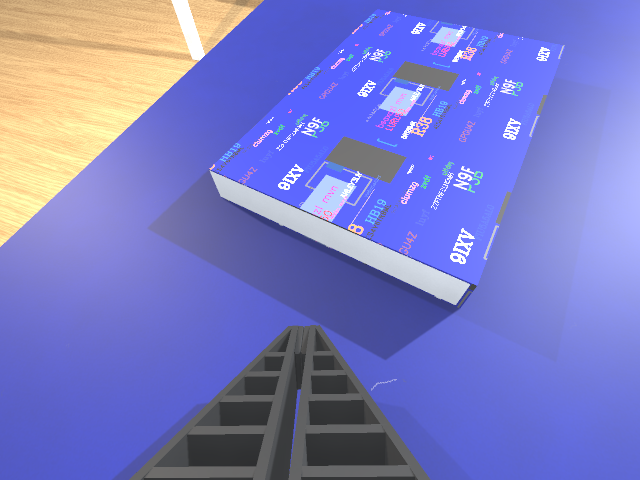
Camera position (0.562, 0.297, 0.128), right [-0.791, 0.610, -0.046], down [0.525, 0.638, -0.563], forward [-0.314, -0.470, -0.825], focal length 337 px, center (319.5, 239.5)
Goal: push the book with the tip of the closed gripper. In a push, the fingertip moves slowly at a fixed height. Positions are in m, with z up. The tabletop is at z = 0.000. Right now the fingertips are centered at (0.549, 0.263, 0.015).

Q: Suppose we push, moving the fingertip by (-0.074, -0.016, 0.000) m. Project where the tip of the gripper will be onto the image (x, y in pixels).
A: (422, 205)

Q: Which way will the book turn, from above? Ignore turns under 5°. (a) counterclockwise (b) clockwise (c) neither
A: a
